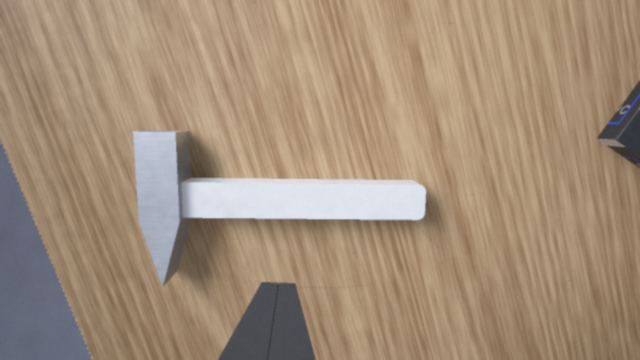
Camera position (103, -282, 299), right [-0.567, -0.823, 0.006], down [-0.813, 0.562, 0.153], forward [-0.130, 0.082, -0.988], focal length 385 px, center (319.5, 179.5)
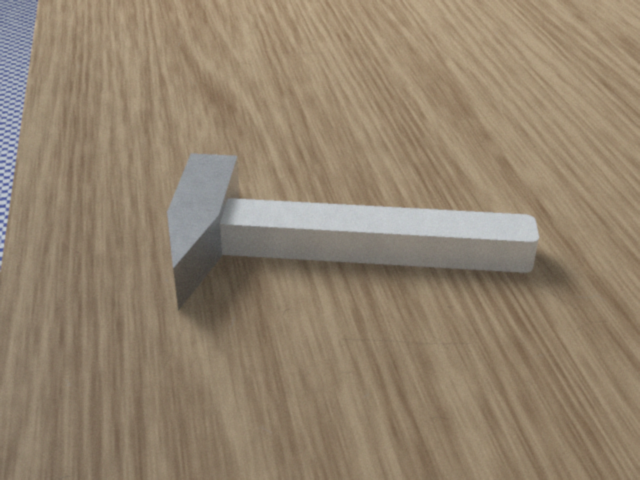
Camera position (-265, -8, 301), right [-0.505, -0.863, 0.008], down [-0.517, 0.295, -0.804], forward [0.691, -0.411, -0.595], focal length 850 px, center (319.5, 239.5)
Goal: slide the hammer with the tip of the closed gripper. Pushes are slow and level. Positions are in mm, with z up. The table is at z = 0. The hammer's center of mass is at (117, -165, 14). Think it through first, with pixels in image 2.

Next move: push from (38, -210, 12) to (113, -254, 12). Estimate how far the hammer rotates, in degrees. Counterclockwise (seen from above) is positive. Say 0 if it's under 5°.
Center of mass: (217, 217)
Path: (353, 271) to (350, 184)
Looking along the push, its line passes 79 mm right of the center of mass.
Pushing on the right turns it counterclockwise.
Answer: 42
